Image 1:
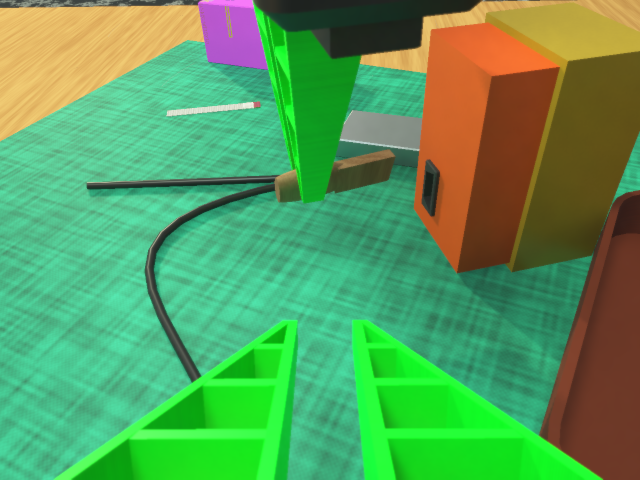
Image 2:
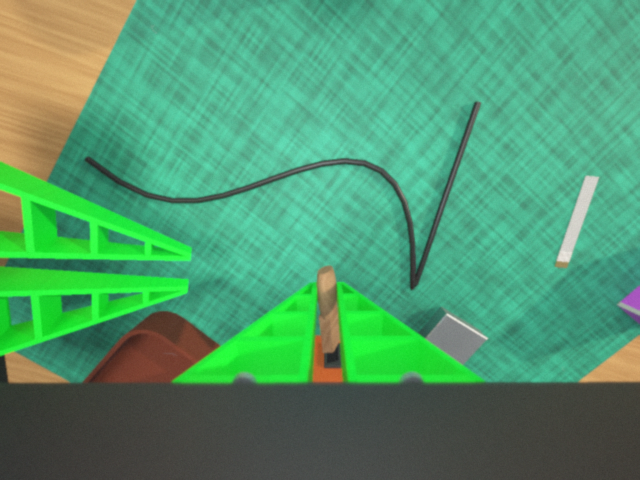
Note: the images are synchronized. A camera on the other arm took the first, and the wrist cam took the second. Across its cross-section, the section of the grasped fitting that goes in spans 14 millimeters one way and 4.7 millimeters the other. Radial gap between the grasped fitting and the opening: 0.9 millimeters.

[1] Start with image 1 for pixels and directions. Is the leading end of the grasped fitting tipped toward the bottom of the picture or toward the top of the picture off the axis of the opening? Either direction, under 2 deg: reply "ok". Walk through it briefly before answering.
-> Leading end at [389, 163]
30 mm back along its center line: [308, 182]
If it were straight, that would be at [306, 177]
The difference has a component of 6.1 px toward the bottom of the picture
At about 2.96 px/mm, that's 6.1 / 2.96 = 2.1 mm
Its rear end leans asin(2.1 / 30) = 4° that way, so its leading end points toward the top of the picture
=> Up
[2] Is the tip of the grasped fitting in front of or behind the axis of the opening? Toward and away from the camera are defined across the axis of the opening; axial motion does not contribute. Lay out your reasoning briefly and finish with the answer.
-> Image 1: leading end at [389, 163], opening at [428, 188]
Image 2: leading end at [332, 345], opening at [332, 353]
Let g be the gap along the axis, d the offset away from image 1's camera, and s the offset downward in image 1
s ≈ -11.3 mm
In image 1 it looks 11.7 mm out along the axis: 0.93 g + 0.37 d + 0.01 s = 11.7
In image 2 it looks 0.0 mm across the axis (right is positive): 0.81 d - 0.59 s = 0.0
Solving: g = 16.0 mm, d = -8.2 mm
=> In front
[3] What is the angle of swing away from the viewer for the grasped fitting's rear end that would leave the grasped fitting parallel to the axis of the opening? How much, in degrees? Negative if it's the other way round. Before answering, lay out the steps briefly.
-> Leading end at [389, 163]
30 mm back along its center line: [308, 182]
If it were straight, that would be at [306, 177]
The difference has a component of 0.8 px toward the viewer
At about 0.48 px/mm, that's 0.8 / 0.48 = 1.7 mm
Its rear end leans asin(1.7 / 30) = 3° that way, so its leading end points away from the viewer
=> 3
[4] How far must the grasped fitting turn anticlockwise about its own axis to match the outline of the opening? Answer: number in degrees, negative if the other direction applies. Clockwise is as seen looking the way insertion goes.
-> 22
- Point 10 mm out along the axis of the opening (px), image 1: [402, 193]
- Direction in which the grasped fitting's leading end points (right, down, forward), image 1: [0.95, -0.25, 0.21]
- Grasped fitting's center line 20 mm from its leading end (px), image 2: [329, 309]
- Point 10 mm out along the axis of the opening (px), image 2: [332, 338]
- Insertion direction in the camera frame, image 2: [0.01, 0.96, 0.27]
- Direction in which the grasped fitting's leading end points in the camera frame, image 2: [0.09, 0.97, 0.24]
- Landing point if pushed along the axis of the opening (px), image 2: [332, 371]
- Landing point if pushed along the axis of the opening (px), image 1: [432, 156]
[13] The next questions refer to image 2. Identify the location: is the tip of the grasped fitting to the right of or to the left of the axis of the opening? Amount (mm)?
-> 0.0 mm
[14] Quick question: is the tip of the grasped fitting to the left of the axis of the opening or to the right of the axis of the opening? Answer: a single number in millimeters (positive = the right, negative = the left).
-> 0.0
